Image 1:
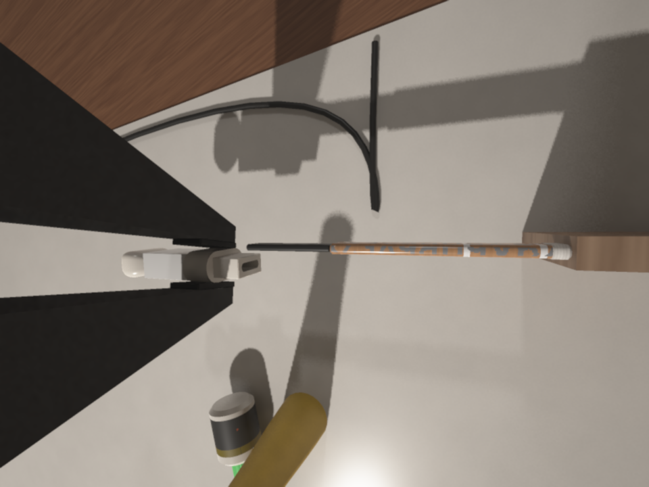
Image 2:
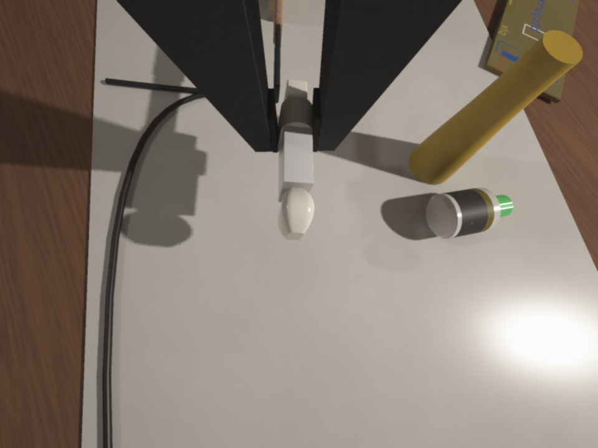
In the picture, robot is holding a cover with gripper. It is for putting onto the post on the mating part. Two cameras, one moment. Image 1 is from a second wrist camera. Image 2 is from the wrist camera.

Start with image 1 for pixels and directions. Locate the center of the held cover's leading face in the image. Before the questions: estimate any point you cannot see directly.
(250, 265)
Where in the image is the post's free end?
(253, 246)
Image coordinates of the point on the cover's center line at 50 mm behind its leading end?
(150, 261)
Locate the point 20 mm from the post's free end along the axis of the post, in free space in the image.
(210, 245)
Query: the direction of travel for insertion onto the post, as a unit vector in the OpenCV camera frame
[0.94, 0.01, -0.33]
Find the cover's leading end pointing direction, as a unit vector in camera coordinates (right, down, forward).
[0.94, 0.01, -0.33]
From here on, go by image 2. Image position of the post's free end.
(276, 95)
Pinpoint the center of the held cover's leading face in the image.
(294, 94)
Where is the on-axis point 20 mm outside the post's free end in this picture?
(275, 137)
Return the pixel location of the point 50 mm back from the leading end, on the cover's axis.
(294, 211)
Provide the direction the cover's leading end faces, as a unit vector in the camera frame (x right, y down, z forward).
[-0.01, -0.95, 0.30]
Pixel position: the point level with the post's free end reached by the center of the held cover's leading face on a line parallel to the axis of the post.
(294, 94)
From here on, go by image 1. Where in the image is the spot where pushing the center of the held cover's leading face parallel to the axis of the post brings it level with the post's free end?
(251, 265)
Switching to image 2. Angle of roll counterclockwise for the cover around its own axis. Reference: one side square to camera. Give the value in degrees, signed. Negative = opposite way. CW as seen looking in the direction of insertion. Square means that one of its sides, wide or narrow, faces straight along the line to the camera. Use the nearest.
-9
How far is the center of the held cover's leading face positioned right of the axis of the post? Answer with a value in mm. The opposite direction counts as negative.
7
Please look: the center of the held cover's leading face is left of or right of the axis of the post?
Right
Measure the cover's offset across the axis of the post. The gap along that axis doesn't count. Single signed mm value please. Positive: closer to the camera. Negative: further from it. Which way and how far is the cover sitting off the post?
1
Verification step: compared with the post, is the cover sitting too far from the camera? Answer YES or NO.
NO
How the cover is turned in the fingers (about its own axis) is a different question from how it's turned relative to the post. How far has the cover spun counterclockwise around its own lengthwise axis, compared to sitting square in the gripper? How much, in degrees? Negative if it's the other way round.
-9
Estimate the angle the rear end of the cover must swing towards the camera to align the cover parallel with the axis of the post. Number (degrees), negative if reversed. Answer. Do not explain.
0
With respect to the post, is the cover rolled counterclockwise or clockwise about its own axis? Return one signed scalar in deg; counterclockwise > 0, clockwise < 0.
-2
